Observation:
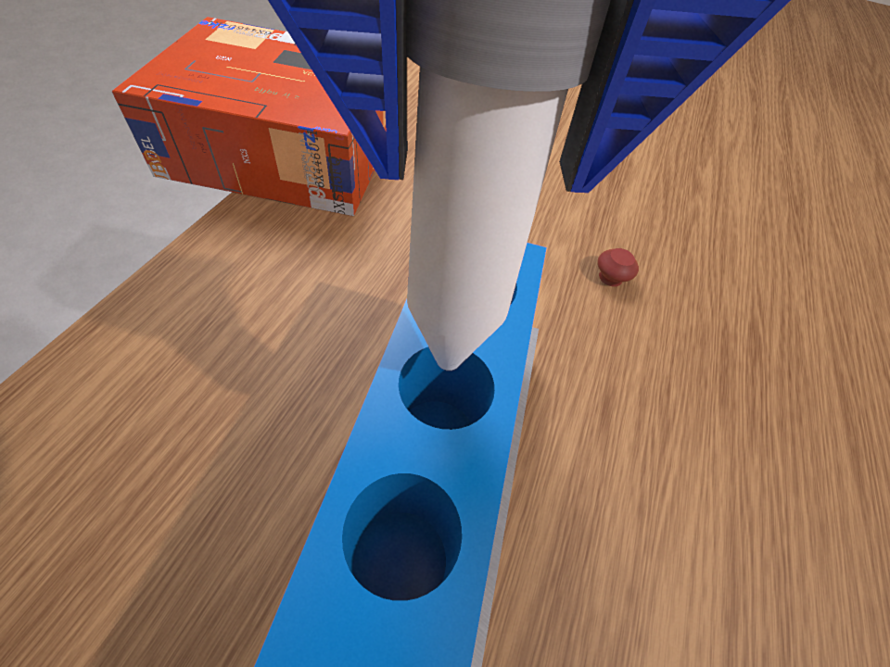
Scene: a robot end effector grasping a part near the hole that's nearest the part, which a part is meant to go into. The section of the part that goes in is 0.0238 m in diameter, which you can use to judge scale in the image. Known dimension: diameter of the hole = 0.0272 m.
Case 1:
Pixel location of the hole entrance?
[446, 384]
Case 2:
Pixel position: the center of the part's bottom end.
[448, 361]
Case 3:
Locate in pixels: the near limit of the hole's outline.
[438, 428]
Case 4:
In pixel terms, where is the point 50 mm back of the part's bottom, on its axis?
[476, 187]
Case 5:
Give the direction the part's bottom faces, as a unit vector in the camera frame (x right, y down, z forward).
[-0.10, 0.70, 0.71]
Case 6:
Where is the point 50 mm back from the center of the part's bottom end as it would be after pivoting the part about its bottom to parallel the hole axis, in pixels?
[477, 211]
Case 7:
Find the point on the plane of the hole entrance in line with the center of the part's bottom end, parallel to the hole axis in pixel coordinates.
[444, 378]
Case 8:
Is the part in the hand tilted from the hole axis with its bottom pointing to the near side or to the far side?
near side
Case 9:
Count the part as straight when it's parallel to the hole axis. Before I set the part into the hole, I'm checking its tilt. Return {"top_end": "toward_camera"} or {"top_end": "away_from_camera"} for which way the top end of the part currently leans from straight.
{"top_end": "away_from_camera"}
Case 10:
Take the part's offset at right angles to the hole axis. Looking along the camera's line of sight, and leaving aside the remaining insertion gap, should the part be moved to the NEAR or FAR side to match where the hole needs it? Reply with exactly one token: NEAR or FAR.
NEAR
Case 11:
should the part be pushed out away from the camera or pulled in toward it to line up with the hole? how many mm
pulled in toward the camera, 1.8 mm
